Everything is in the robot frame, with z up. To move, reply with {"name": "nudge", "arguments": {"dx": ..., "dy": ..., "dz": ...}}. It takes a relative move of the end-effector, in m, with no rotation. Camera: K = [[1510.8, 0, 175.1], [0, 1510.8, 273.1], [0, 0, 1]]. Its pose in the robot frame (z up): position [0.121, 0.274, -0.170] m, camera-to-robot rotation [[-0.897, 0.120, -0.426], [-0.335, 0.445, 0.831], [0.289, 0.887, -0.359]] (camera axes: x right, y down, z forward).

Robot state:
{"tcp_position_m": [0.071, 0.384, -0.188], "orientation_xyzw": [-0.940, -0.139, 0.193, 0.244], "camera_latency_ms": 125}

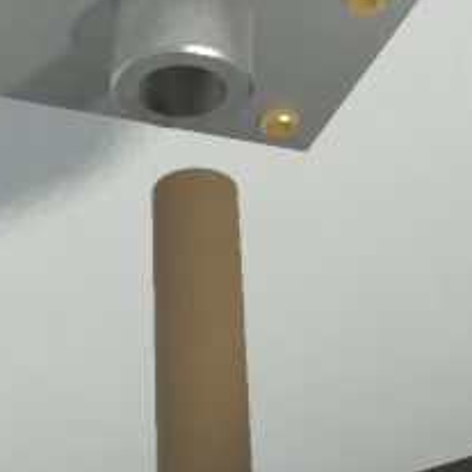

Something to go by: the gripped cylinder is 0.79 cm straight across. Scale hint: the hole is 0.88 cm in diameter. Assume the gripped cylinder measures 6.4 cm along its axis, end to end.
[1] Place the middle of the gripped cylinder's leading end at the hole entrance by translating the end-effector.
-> {"name": "nudge", "arguments": {"dx": -0.004, "dy": 0.002, "dz": -0.012}}
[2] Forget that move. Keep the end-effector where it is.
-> {"name": "nudge", "arguments": {"dx": 0.000, "dy": 0.000, "dz": 0.000}}
